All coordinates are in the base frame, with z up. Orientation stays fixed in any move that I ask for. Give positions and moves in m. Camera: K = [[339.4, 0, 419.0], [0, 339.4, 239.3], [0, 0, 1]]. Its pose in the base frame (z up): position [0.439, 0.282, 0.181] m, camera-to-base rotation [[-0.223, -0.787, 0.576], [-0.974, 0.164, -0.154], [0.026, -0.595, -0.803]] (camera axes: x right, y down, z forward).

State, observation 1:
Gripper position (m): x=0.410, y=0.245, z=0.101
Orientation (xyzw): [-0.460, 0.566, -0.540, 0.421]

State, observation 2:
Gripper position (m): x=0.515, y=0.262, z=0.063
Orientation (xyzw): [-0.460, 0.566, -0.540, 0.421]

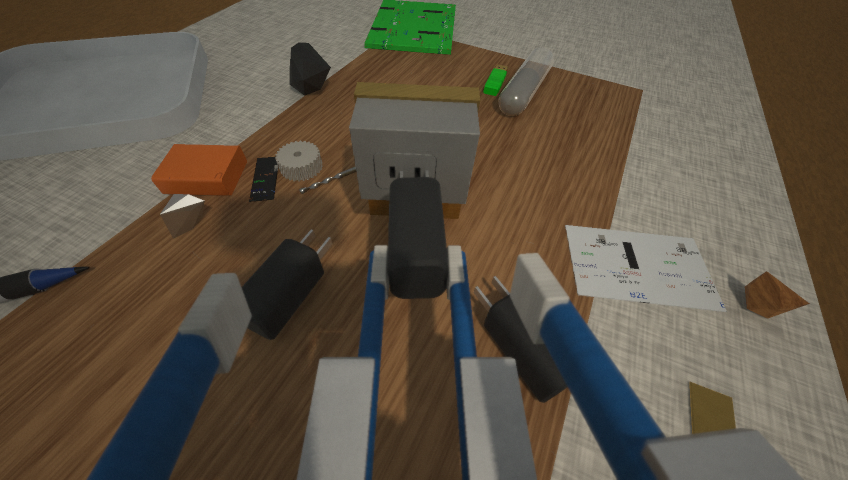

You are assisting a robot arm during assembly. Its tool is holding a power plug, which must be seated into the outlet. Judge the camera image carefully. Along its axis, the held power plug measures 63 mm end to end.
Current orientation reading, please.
[-0.460, 0.566, -0.540, 0.421]
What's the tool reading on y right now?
0.262
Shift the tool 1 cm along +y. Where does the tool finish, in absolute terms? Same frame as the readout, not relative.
x=0.515, y=0.272, z=0.063
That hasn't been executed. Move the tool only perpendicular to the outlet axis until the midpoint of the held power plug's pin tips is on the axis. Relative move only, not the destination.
x=0.001, y=0.005, z=0.001
